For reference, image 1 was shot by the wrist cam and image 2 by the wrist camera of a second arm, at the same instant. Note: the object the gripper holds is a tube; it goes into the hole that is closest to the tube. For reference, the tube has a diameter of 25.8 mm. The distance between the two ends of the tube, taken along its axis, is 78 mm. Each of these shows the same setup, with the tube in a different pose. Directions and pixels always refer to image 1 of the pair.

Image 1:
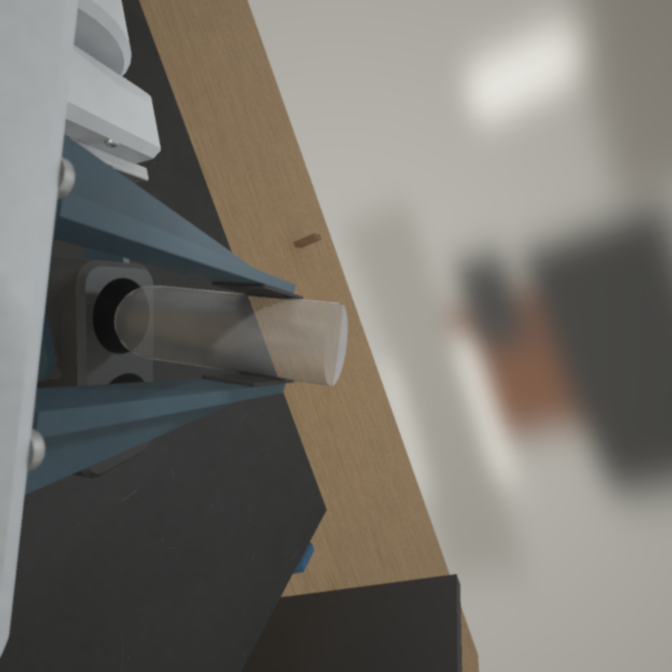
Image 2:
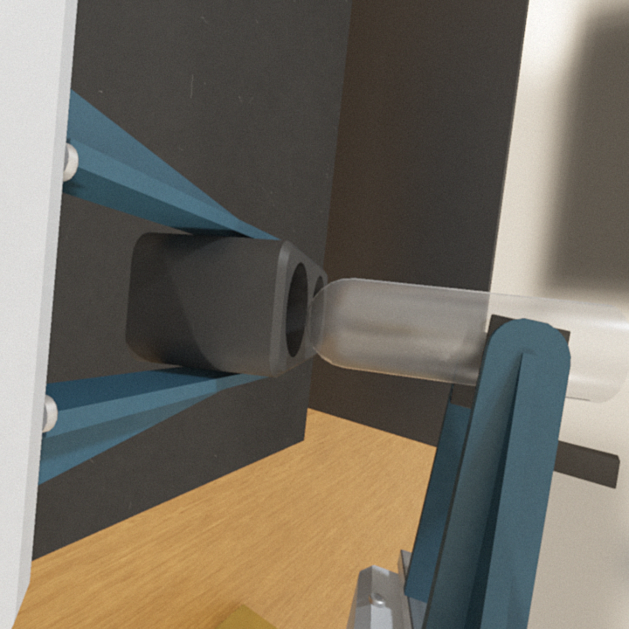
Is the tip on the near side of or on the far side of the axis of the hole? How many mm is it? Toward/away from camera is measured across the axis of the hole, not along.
near side, 1.9 mm
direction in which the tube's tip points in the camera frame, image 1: [-0.96, -0.12, 0.25]
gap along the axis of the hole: 2.9 mm

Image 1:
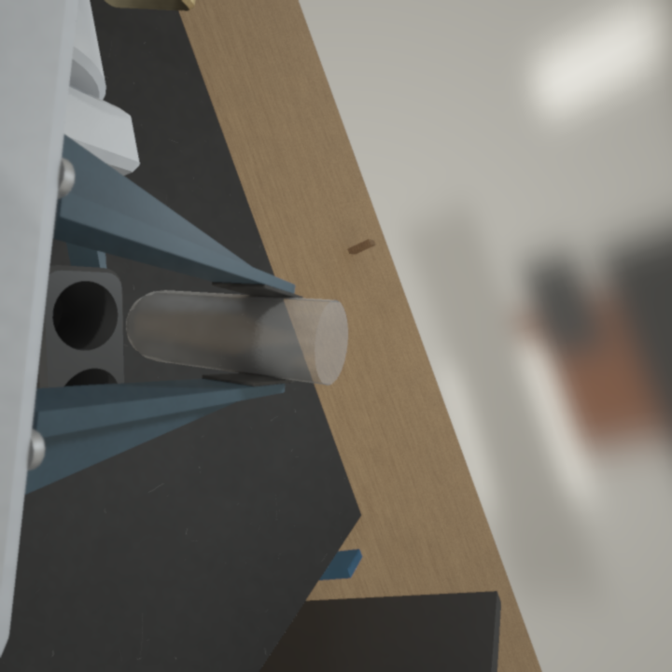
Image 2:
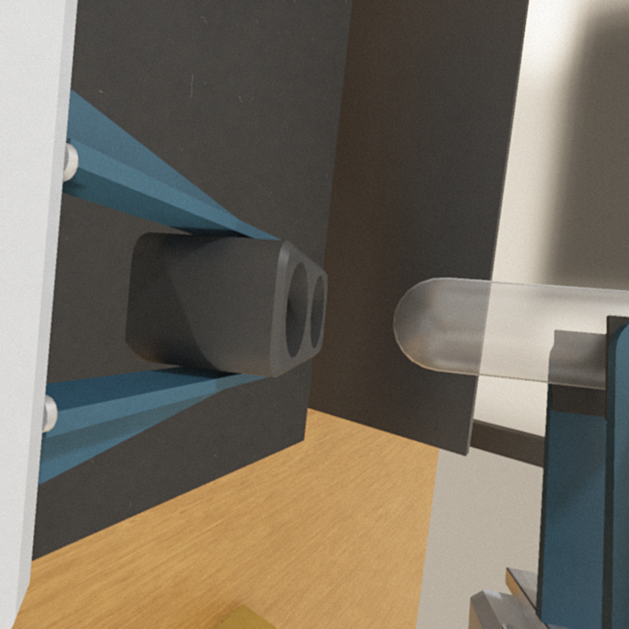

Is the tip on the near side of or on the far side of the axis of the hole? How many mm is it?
near side, 0.2 mm
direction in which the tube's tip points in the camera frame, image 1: [-0.93, -0.09, 0.37]
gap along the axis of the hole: 27.7 mm

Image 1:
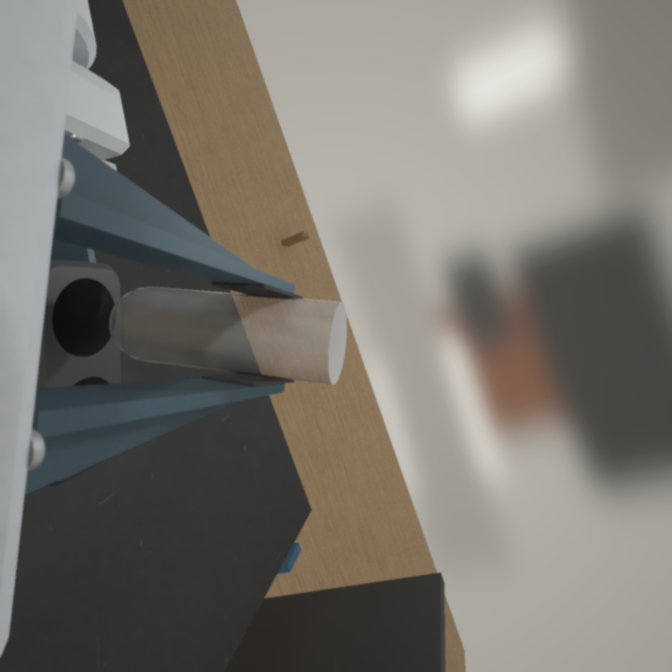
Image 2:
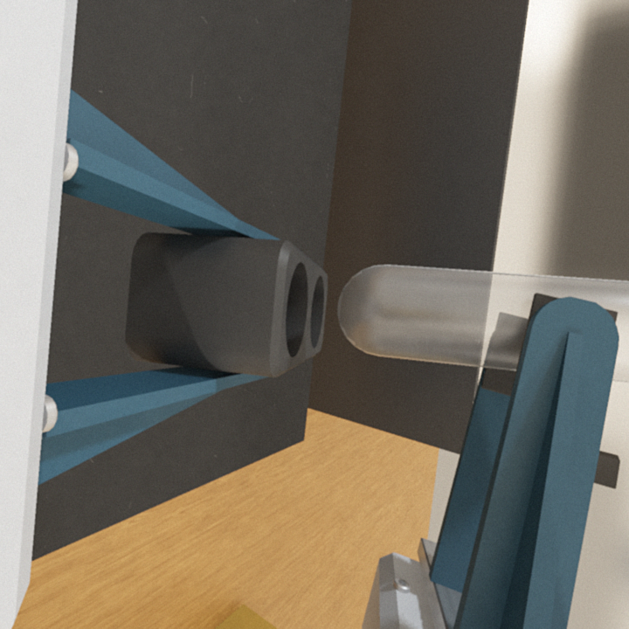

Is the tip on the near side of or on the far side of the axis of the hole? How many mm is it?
far side, 2.0 mm
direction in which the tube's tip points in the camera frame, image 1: [-0.97, -0.10, 0.20]
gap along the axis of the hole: 11.8 mm

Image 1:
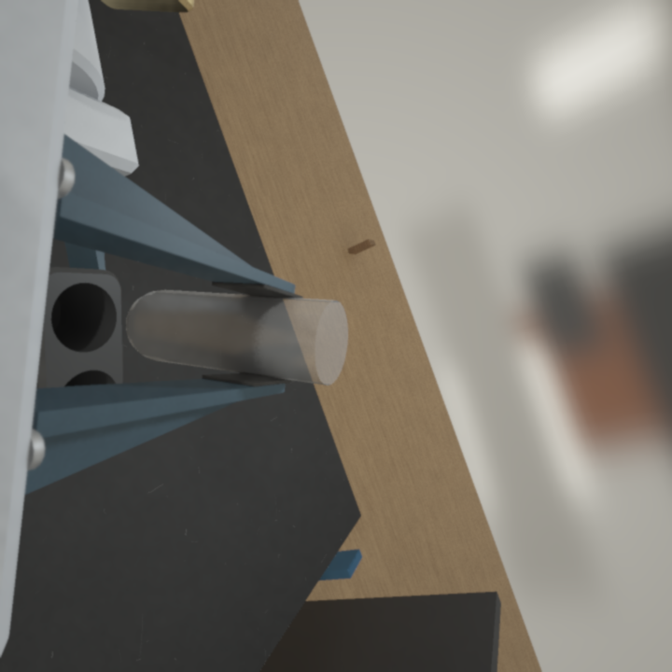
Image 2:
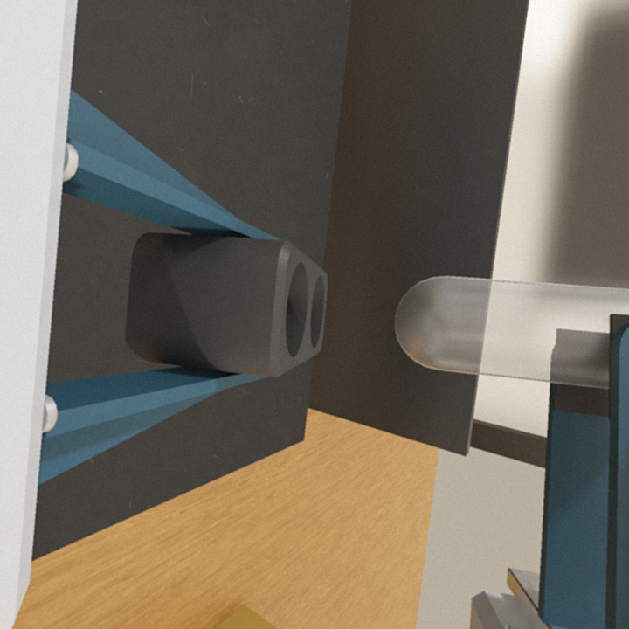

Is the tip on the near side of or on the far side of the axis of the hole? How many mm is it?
0.0 mm
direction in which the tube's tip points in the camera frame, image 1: [-0.93, -0.09, 0.37]
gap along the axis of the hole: 28.0 mm

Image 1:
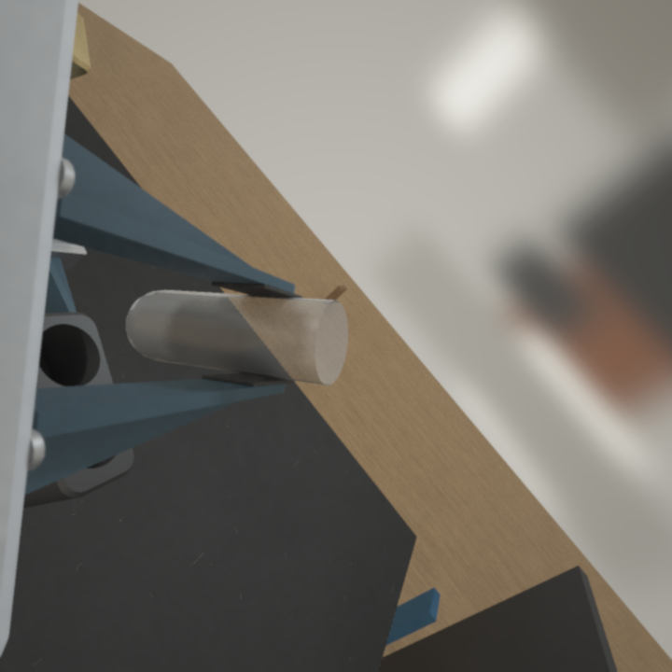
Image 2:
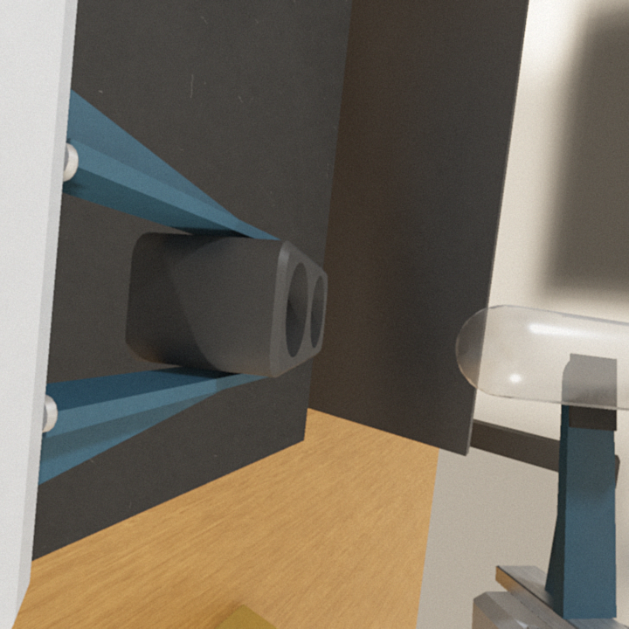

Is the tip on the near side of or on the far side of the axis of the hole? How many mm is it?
near side, 5.2 mm
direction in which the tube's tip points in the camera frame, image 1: [-0.93, -0.09, 0.37]
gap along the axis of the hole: 46.5 mm
